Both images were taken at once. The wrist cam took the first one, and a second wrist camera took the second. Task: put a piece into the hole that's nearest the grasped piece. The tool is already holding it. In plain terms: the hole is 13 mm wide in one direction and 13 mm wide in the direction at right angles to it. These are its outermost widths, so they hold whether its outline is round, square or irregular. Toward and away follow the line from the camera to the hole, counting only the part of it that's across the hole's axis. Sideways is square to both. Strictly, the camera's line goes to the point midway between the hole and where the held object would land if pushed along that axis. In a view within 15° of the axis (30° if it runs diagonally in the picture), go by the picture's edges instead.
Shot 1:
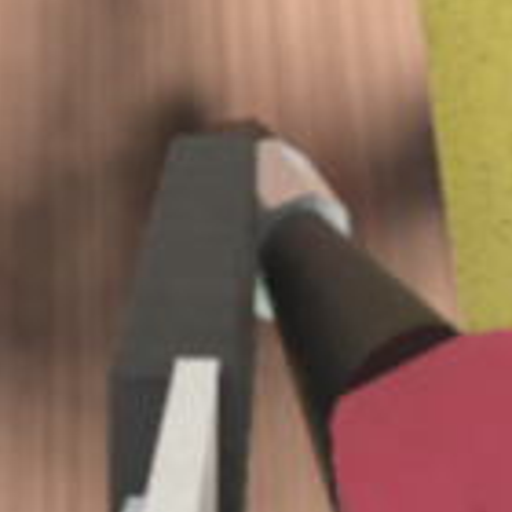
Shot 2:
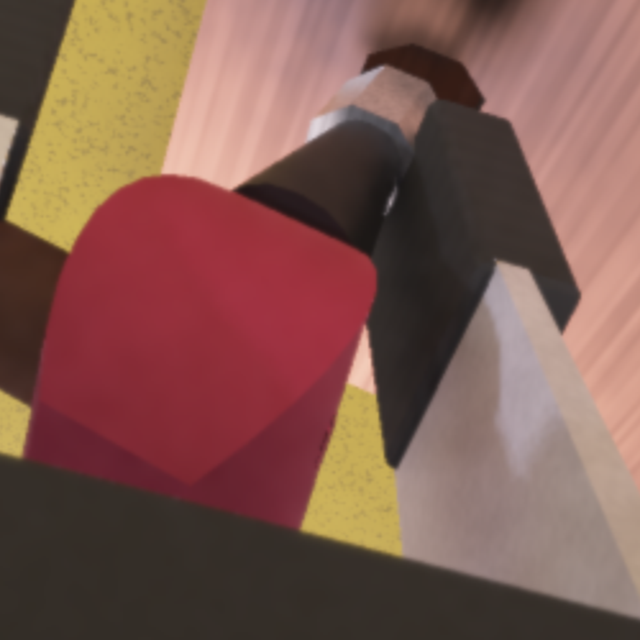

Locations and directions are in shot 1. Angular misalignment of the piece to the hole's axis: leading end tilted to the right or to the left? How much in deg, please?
Left, 2.2°
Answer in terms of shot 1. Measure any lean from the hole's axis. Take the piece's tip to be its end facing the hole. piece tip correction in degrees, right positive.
2.2
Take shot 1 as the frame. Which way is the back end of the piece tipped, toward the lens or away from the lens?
Away from the lens
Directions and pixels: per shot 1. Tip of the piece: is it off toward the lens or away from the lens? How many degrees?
Toward the lens, 21.3°
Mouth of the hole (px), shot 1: [236, 184]
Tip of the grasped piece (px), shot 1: [257, 193]
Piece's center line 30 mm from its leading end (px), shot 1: [404, 429]
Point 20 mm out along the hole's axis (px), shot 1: [264, 241]
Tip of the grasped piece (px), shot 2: [394, 119]
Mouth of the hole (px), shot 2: [419, 93]
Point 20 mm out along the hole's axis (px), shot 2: [374, 243]
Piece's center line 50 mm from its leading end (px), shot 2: [161, 425]
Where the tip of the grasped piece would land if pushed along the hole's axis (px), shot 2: [404, 86]
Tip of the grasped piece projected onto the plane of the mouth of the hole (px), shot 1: [251, 182]
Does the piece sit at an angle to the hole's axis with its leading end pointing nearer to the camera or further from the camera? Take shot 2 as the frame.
Further
